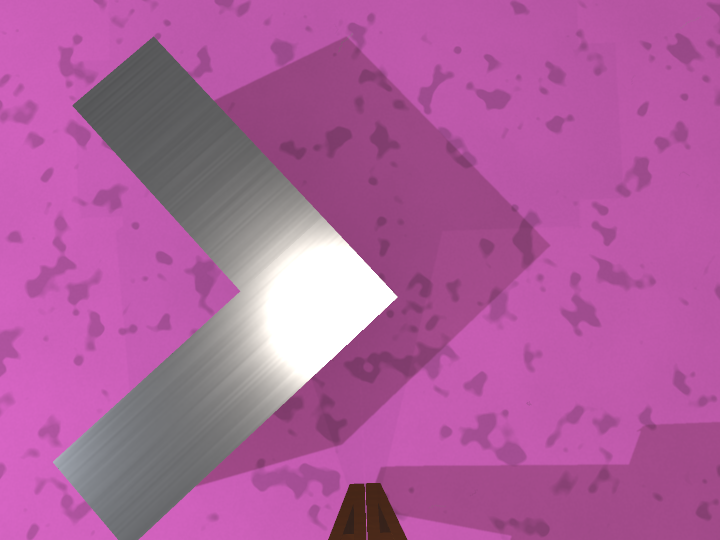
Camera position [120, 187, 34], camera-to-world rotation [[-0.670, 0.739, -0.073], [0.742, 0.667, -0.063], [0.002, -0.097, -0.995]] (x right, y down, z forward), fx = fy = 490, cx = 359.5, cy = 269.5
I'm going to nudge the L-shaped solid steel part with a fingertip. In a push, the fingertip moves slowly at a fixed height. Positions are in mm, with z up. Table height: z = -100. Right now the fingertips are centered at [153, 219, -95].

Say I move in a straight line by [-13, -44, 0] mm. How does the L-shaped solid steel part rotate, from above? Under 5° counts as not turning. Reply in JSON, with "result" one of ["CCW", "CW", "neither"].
{"result": "neither"}

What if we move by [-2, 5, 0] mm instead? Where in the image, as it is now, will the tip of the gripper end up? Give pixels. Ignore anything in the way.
[387, 507]

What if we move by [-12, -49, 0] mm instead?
[258, 333]
